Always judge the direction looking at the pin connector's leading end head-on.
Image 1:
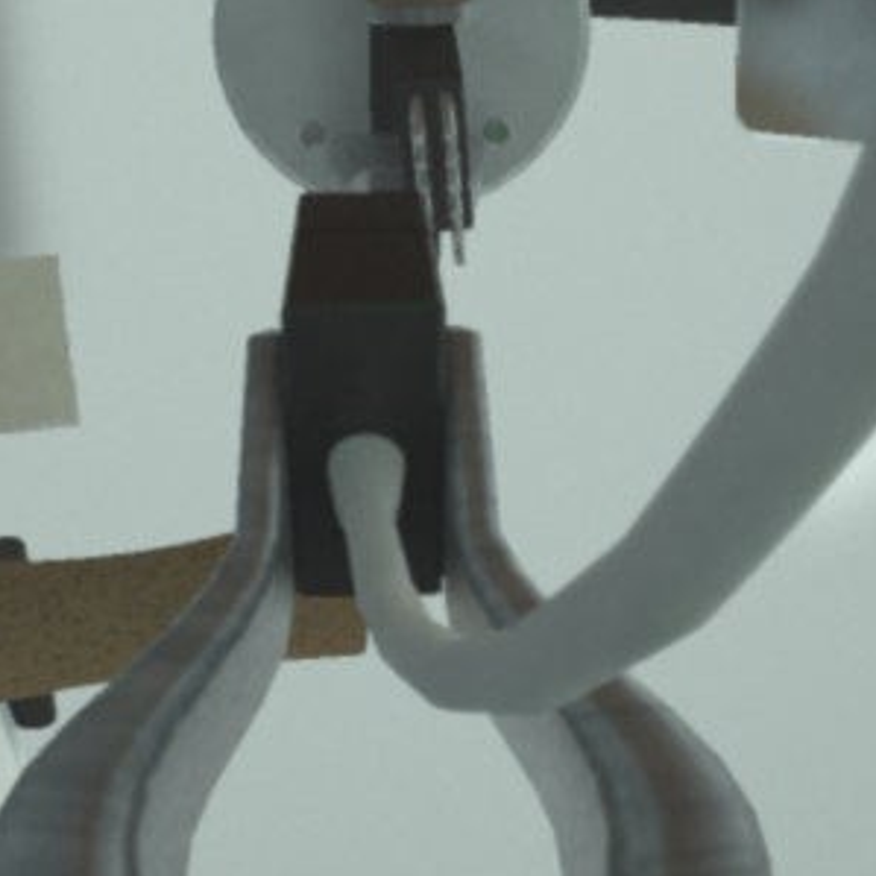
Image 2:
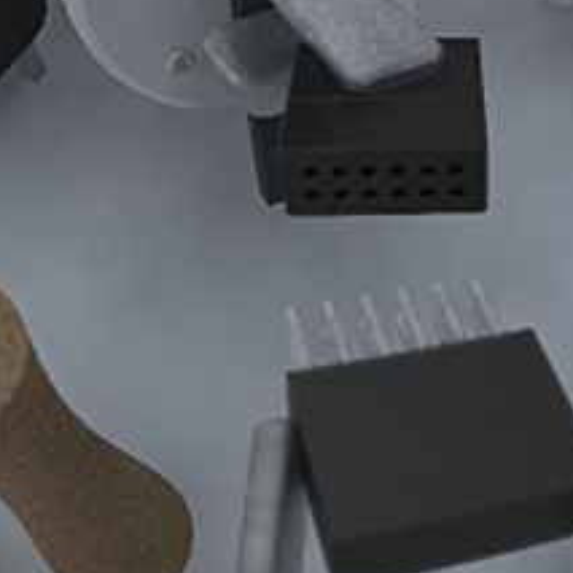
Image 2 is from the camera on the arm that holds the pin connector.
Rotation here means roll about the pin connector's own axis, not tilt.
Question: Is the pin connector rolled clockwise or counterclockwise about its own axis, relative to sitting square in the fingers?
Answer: counterclockwise
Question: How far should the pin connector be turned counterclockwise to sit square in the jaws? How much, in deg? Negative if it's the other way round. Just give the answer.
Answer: -5.1
